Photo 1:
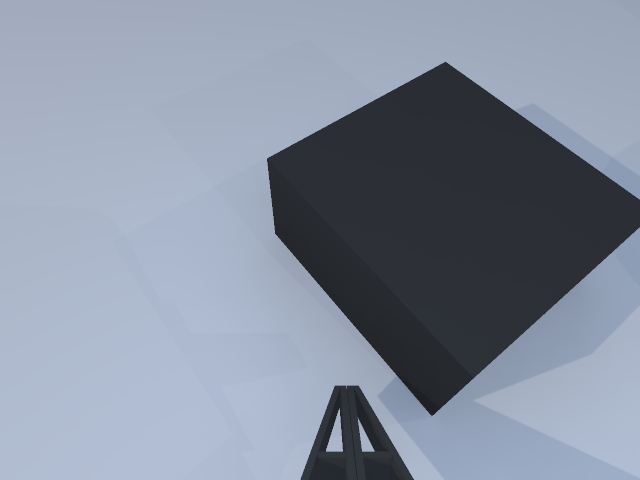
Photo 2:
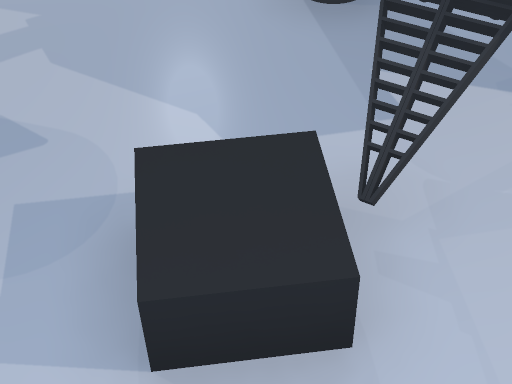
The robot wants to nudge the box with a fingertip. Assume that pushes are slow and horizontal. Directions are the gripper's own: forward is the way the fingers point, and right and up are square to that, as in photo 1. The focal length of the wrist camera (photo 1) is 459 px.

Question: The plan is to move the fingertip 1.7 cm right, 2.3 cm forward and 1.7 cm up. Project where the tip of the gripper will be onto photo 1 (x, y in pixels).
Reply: (400, 300)

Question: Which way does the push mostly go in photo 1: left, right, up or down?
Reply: up

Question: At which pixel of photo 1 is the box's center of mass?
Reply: (439, 224)

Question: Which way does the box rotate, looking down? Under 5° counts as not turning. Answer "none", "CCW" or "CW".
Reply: none
